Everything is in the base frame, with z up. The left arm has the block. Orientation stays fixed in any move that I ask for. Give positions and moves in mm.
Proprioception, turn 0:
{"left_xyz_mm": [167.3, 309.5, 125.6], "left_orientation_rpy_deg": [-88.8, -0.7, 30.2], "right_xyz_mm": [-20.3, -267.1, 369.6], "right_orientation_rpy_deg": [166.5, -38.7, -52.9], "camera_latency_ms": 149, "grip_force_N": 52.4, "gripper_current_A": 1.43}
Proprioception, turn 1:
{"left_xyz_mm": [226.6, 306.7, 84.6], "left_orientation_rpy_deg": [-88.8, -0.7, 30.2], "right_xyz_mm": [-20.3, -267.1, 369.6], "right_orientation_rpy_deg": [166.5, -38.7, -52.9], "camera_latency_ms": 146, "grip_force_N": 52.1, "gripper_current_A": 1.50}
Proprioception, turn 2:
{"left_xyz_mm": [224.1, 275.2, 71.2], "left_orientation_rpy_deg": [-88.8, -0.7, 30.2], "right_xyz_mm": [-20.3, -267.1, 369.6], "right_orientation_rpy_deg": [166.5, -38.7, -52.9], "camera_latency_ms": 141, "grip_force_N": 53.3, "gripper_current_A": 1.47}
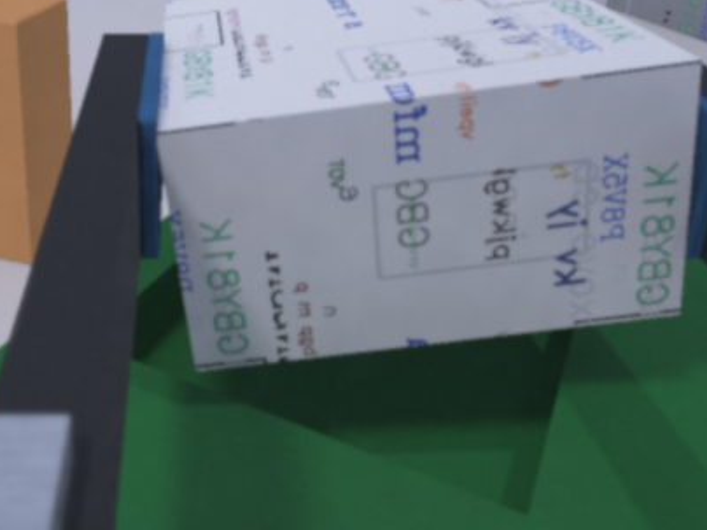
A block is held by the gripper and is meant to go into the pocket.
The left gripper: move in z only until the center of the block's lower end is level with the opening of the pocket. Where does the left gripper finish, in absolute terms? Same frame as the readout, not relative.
[224.1, 275.2, 59.8]

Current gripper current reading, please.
1.47 A
